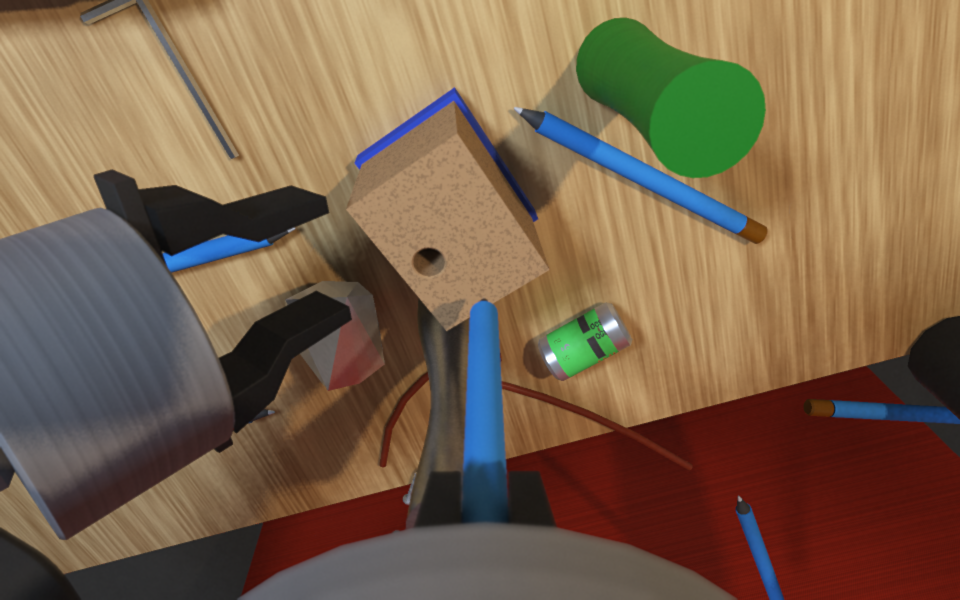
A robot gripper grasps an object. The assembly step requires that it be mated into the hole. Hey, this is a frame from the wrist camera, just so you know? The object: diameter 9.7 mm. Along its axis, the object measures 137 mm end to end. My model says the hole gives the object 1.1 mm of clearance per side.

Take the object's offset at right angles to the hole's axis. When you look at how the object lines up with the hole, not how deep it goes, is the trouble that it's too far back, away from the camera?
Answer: Yes
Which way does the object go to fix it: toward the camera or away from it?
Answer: Toward the camera, 9.0 mm.
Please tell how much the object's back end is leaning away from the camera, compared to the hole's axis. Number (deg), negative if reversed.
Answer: -5.5
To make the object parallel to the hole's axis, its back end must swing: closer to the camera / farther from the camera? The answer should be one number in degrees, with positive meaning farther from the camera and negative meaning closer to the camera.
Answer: 5.5
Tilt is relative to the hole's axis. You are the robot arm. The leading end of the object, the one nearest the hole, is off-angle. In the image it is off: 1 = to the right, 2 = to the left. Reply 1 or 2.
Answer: 1
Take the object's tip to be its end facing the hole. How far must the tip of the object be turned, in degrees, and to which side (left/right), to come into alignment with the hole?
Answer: 3.3 degrees, left
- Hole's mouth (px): [429, 263]
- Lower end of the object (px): [483, 298]
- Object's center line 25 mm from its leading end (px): [483, 329]
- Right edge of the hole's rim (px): [444, 262]
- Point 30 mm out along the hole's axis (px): [427, 302]
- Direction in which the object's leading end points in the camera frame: [0.00, -0.41, 0.91]
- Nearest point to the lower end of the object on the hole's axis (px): [428, 279]
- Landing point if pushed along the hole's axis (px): [481, 281]
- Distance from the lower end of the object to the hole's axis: 21.5 mm
